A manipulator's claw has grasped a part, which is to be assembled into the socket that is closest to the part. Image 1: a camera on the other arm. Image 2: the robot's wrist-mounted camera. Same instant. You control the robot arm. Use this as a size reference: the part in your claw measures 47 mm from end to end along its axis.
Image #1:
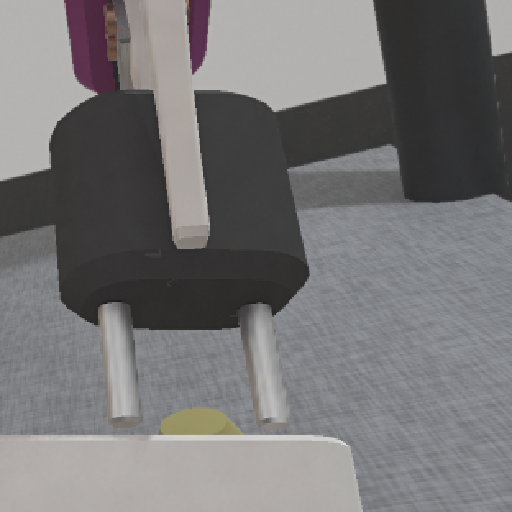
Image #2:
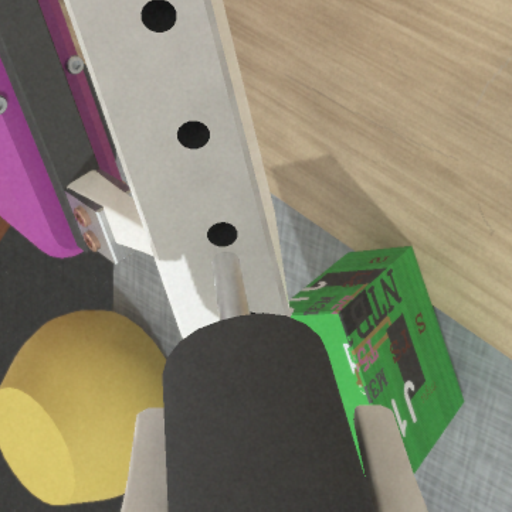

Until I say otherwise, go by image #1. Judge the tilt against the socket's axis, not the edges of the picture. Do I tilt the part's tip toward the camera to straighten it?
No.
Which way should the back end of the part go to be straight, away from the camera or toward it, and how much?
Toward the camera, 4 degrees.
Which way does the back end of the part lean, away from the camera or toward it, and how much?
Away from the camera, 4 degrees.
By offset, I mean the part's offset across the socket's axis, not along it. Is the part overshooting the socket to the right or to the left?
right
